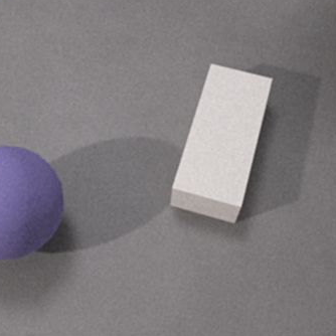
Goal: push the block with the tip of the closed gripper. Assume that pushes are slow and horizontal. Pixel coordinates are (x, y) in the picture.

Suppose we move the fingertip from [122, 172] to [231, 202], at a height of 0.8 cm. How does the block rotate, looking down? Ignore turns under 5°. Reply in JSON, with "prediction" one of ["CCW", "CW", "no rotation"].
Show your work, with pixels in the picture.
In the picture, it goes mostly right.
The center of mass is at [222, 140]. Projected to the push's height, it's at [221, 144].
The push's line passes below the center of mass.
Pushing right, below the center of mass, turns it counterclockwise.
Answer: {"prediction": "CCW"}
